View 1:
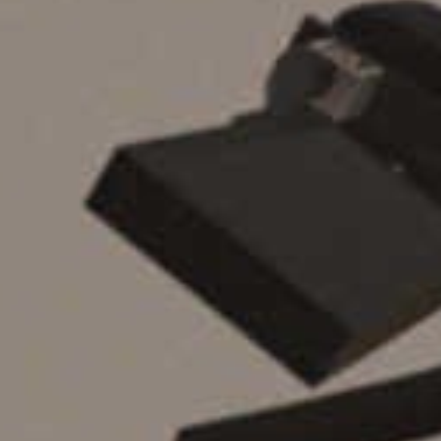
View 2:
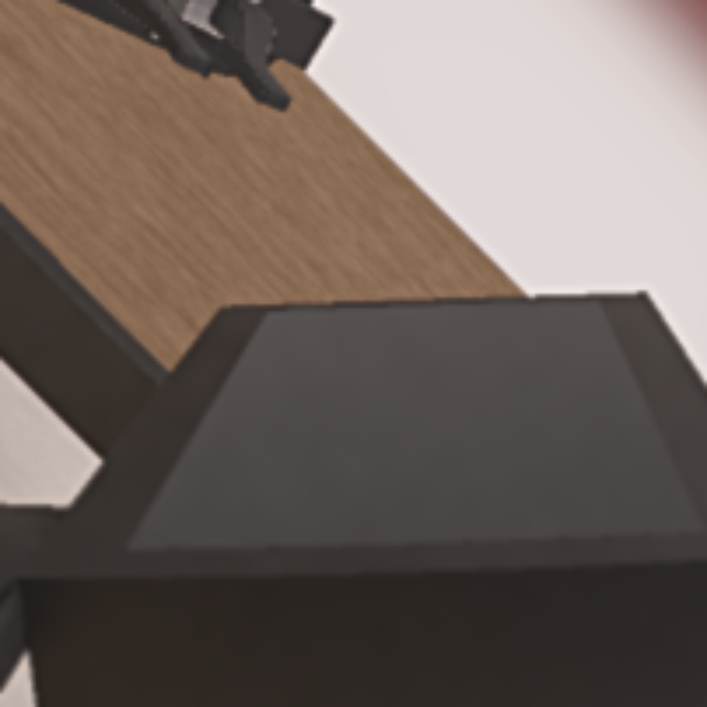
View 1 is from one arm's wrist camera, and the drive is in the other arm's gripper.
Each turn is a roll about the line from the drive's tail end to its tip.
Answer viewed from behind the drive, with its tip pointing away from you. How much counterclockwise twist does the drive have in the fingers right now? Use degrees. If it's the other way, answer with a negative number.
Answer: 3

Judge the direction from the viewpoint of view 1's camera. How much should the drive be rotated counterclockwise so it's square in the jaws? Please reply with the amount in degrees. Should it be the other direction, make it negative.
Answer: 3

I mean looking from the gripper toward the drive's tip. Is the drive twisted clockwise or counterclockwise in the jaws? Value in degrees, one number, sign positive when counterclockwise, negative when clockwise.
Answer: 3
